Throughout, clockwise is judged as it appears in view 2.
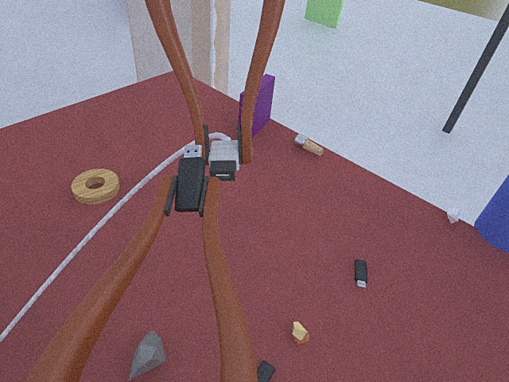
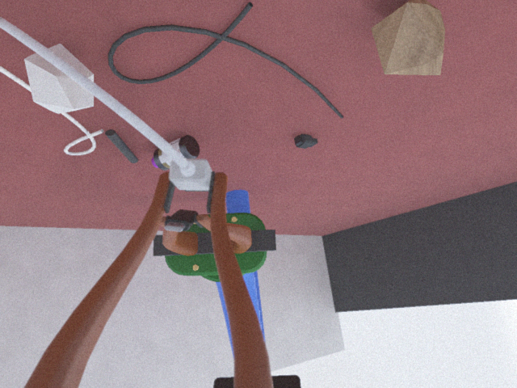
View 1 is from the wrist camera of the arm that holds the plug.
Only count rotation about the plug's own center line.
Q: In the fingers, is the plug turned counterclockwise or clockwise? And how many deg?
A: Clockwise, 9.0°
